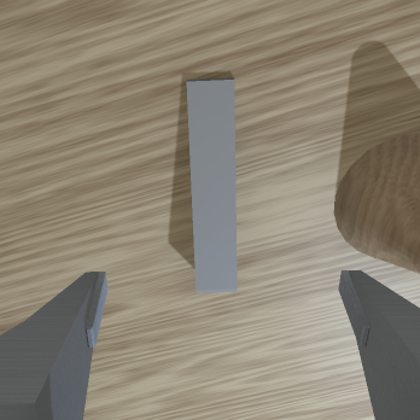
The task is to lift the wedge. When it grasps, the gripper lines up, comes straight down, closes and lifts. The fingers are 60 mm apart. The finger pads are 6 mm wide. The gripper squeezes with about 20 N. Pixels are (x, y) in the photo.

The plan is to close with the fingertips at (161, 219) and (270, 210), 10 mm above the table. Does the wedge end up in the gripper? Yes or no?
Yes
